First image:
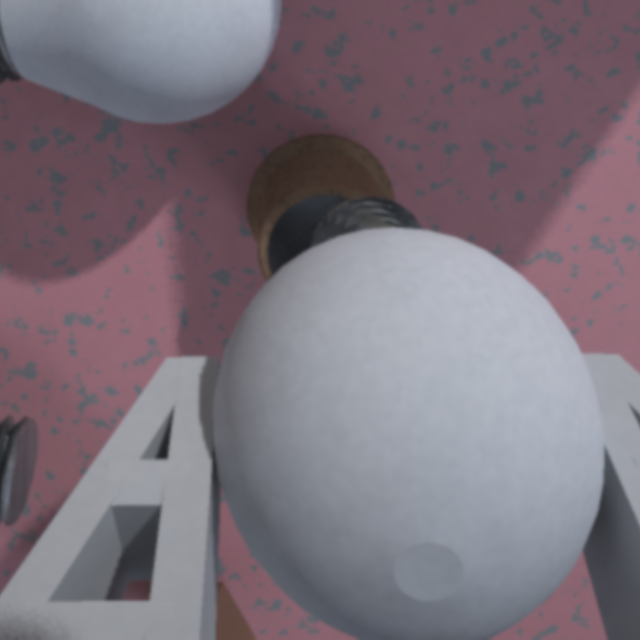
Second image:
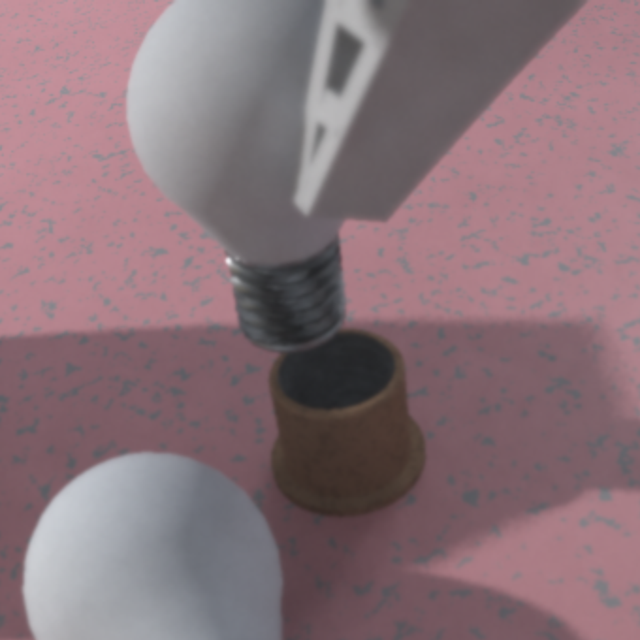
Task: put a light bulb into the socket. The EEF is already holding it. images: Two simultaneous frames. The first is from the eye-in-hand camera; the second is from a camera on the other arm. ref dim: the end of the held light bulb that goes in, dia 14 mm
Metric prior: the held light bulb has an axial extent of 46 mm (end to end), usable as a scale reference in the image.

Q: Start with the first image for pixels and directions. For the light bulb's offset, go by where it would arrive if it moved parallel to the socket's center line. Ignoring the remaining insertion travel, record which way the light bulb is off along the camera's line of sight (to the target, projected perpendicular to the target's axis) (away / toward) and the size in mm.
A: Toward, 2.4 mm
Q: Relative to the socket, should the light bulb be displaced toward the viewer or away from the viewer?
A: Away from the viewer
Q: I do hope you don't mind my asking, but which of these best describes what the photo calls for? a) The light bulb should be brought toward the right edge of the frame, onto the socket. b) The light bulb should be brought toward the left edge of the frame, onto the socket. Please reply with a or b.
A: b
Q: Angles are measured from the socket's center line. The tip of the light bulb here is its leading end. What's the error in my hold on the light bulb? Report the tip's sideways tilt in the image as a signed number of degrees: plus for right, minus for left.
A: 2°
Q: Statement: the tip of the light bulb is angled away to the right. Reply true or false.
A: true
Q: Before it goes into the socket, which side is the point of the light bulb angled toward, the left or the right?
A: It's angled toward the right.
